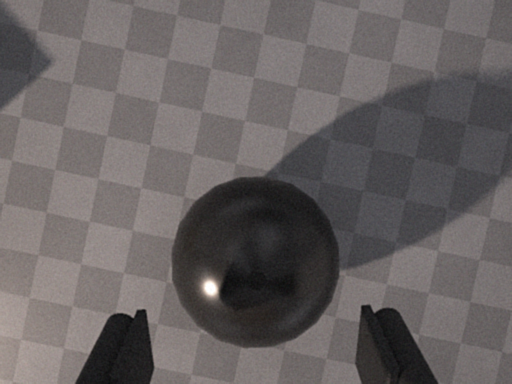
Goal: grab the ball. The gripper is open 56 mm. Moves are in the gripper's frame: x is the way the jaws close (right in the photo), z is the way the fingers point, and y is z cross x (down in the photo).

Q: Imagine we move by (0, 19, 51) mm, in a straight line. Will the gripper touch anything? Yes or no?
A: Yes

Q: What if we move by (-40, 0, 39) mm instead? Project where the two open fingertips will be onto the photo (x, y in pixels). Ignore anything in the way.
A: (66, 263) and (220, 260)

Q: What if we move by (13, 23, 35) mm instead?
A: (214, 319) and (361, 316)

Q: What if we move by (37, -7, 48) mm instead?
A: (275, 230) and (422, 228)

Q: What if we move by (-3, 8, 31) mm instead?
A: (166, 294) and (325, 291)
